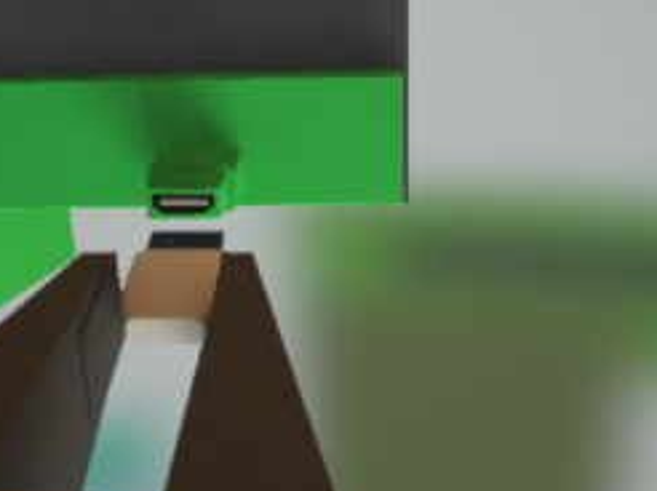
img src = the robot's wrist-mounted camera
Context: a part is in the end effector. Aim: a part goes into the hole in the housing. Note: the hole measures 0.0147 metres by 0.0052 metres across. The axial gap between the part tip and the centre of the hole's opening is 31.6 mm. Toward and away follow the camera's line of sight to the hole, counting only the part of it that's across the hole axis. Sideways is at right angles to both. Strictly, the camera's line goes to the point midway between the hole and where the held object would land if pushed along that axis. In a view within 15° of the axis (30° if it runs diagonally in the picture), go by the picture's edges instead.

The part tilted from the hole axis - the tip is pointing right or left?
Left
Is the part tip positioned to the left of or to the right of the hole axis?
Right
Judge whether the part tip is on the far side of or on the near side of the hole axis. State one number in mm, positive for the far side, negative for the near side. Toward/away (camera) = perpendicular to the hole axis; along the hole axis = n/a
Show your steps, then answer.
Tip at (188, 240), hole at (183, 203)
Gap along the axis ≈ 31.6 mm
Pushed straight in, it lands at (214, 186)
Its miss has a component of 29.2 px to the near side
Scale that way ≈ 4.02 px/mm
Offset = 29.2 / 4.02 = 7.3 mm
Answer: -7.3
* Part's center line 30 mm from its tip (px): (165, 331)
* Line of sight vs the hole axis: 23 degrees
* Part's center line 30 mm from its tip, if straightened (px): (155, 310)
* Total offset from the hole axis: 8.6 mm
